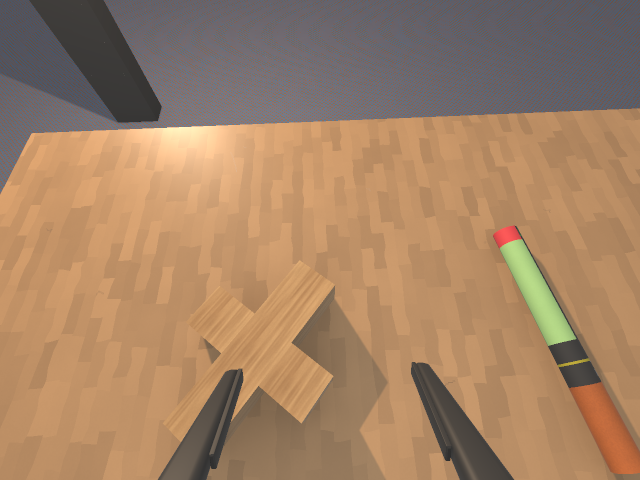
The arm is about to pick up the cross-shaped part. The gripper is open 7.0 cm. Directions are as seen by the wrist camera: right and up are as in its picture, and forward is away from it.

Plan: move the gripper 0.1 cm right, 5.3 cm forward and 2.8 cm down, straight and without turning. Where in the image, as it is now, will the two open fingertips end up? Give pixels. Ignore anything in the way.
[266, 384] and [387, 379]

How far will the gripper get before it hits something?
About 3.7 cm

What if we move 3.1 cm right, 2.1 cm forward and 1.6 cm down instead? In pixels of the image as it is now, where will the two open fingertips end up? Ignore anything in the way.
[317, 390] and [463, 384]

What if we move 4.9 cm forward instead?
[263, 338] and [387, 333]

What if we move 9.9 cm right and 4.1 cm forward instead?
[443, 343] and [573, 338]

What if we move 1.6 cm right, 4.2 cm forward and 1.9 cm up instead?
[291, 308] and [419, 303]

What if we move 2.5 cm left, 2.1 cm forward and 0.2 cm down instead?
[202, 360] and [346, 354]

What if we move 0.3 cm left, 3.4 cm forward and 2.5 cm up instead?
[252, 298] and [386, 293]
